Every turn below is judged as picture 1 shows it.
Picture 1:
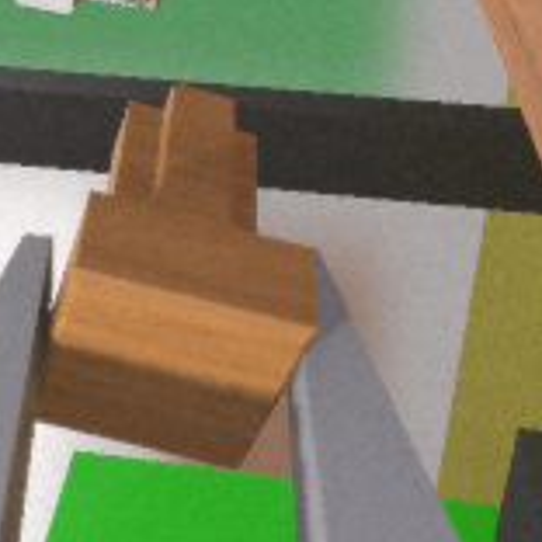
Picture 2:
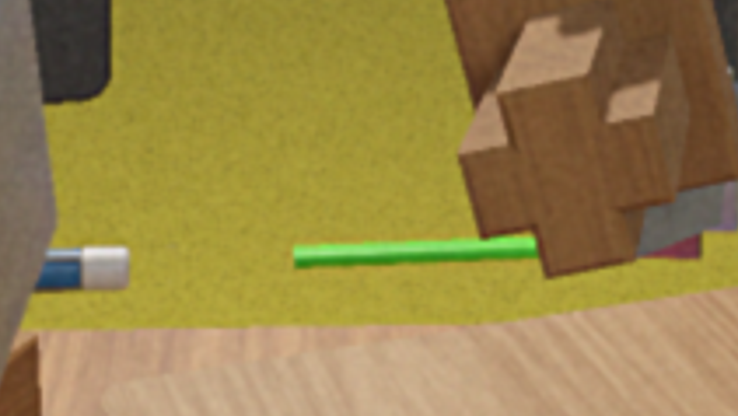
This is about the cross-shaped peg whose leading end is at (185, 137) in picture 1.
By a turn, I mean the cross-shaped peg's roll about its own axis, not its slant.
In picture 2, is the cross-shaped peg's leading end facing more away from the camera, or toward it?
Toward

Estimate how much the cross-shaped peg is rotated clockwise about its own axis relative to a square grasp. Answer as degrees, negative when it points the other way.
14

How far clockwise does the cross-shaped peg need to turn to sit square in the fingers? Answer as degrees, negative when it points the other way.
-14
